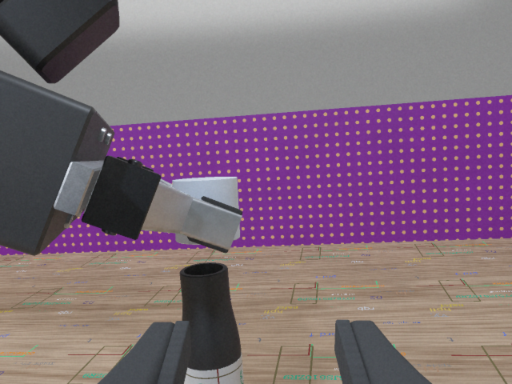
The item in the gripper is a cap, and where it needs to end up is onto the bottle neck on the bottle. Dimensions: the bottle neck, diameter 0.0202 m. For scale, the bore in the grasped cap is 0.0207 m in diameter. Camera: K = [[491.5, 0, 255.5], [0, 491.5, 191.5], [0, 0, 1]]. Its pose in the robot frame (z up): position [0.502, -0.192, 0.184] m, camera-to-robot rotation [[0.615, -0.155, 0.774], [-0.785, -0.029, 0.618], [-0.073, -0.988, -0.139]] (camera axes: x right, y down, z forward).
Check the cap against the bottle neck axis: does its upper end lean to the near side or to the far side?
Far side
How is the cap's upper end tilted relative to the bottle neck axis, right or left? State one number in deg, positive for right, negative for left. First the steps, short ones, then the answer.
Leading end at (208, 238)
20 mm back along its center line: (205, 189)
If it were straight, that would be at (203, 189)
The difference has a component of 1.7 px right
At about 2.54 px/mm, that's 1.7 / 2.54 = 0.7 mm
Its upper end leans asin(0.7 / 20) = 2° that way, so its leading end points left
Answer: 2
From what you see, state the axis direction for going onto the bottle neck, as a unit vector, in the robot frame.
[0.00, 0.00, -1.00]
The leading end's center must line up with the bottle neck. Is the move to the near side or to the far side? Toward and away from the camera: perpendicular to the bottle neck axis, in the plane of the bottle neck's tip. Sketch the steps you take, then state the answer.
Leading end at (208, 238), bottle neck at (203, 269)
Gap along the axis ≈ 14.5 mm
Pushed straight on, it lands at (211, 273)
Its miss has a component of 5.2 px to the near side
Scale that way ≈ 0.7 px/mm
Offset = 5.2 / 0.7 = 7.4 mm
Answer: Far side
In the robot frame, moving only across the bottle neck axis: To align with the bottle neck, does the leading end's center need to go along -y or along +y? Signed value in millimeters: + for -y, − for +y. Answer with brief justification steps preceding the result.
Move right ≈ -2.9 mm, along [0.71, -0.71, 0.00]
Move to the far side ≈ 7.3 mm, along [0.71, 0.71, 0.00]
y: -2.9 × -0.71 + 7.3 × 0.71 = 7.2 mm
Answer: -7.2
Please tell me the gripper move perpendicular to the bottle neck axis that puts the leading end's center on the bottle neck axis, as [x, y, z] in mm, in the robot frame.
[3.1, 7.3, 0.0]
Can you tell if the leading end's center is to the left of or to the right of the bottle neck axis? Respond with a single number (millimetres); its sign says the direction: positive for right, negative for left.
2.9
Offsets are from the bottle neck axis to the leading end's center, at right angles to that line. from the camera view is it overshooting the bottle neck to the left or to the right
to the right
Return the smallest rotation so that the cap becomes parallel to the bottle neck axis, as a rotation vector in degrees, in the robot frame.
[1, -4, 0]
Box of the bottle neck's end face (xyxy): [180, 262, 226, 276]
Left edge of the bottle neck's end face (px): (180, 271)
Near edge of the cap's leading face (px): (209, 244)
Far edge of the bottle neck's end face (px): (203, 262)
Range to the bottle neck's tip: 21.0 cm
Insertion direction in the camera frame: [0.07, 0.99, 0.14]
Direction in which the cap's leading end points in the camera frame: [0.05, 1.00, 0.08]
